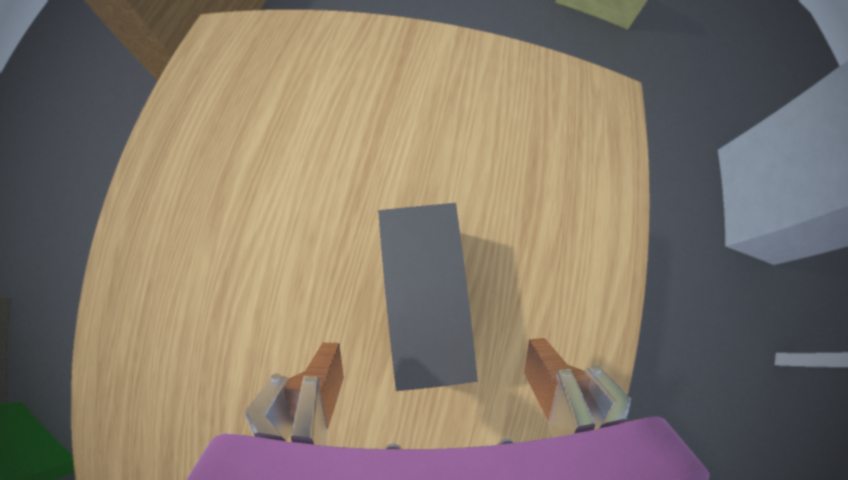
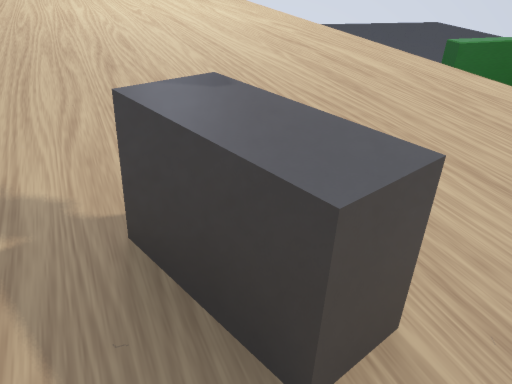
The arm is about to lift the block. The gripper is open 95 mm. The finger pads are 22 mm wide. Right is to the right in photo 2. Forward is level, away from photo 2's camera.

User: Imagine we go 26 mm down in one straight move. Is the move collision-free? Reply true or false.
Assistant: true
